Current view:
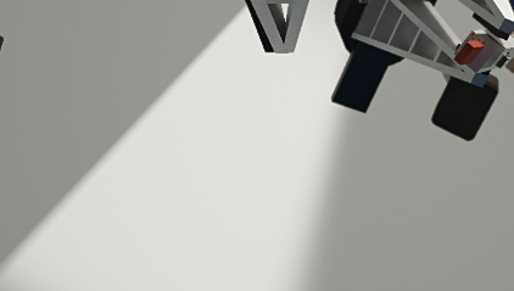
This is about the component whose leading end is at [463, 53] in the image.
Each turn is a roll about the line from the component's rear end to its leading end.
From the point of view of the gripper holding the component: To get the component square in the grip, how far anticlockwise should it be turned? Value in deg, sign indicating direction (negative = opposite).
-11
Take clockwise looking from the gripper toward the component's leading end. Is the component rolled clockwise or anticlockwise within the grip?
Anticlockwise
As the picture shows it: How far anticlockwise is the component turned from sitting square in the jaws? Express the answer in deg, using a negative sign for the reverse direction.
-11
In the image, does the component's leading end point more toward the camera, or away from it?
Toward
